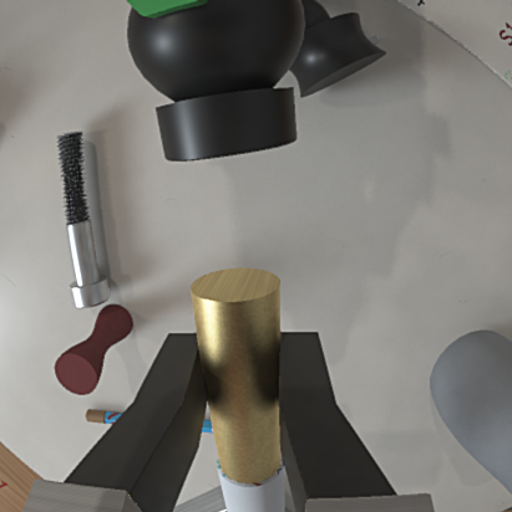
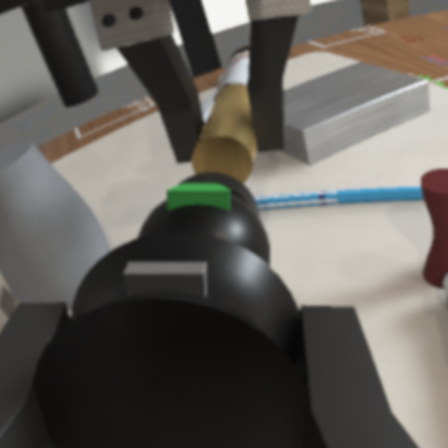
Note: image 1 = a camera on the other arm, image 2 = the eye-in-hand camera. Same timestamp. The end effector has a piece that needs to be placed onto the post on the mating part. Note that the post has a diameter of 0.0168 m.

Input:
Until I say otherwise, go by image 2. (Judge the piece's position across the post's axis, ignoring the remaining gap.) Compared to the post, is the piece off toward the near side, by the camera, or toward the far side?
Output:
Toward the far side, 2 mm.
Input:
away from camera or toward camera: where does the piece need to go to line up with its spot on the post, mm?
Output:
toward camera, 2 mm
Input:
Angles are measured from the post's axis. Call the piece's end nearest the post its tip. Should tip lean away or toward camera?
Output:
toward
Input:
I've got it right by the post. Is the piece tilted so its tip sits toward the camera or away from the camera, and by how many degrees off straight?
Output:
Tip away from the camera, 10°
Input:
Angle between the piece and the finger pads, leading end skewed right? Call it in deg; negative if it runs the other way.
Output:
0
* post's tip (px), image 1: (235, 283)
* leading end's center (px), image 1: (230, 146)
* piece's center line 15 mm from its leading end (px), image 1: (220, 63)
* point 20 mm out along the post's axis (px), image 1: (230, 175)
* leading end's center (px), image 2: (211, 215)
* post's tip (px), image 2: (222, 163)
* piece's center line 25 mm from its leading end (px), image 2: (201, 263)
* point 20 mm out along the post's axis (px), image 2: (212, 198)
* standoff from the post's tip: 25 mm
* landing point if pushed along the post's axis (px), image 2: (223, 169)
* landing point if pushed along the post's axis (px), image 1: (236, 279)
